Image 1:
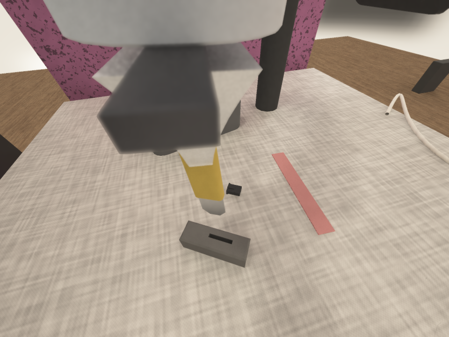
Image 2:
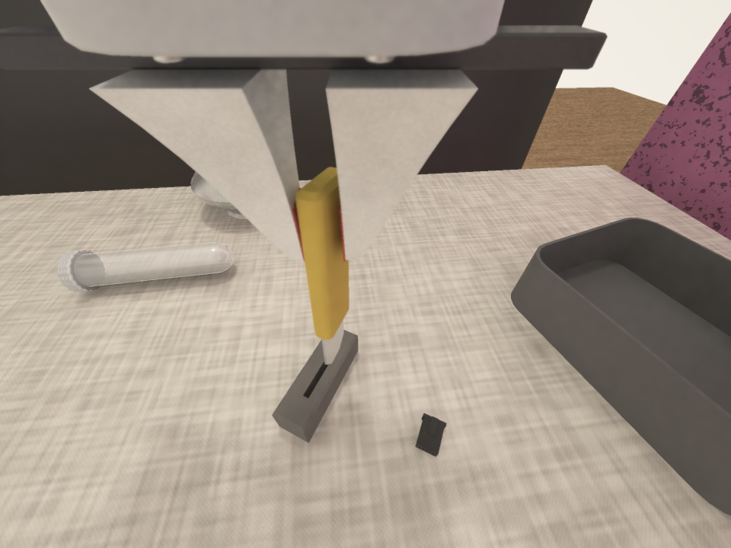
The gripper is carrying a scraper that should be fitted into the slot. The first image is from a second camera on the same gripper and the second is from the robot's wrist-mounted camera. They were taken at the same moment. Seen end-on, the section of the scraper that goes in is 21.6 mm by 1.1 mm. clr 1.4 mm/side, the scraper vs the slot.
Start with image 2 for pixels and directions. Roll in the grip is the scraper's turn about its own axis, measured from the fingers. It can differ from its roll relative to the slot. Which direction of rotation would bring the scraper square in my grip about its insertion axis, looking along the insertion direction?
Counterclockwise

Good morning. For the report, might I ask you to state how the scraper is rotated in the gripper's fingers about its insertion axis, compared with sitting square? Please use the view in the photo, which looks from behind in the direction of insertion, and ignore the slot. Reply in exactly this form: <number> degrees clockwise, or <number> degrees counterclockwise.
21 degrees clockwise
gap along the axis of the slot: 26 mm

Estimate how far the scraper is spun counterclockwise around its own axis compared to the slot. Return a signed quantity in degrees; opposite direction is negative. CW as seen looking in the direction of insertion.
+4

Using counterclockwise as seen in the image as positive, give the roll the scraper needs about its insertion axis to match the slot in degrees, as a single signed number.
-4
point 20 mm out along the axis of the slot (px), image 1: (219, 230)
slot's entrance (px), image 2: (316, 378)
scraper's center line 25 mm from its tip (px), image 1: (211, 199)
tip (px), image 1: (215, 214)
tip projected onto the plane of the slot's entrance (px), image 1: (216, 226)
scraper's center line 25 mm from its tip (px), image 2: (333, 328)
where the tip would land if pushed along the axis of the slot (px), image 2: (338, 375)
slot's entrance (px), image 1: (220, 238)
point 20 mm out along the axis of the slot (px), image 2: (312, 363)
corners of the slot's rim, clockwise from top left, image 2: (324, 361), (329, 363), (308, 398), (302, 395)

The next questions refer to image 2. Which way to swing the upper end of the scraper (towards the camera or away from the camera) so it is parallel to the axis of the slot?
towards

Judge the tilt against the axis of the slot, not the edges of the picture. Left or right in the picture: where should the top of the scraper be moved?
Left

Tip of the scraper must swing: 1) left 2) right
2
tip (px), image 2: (335, 355)
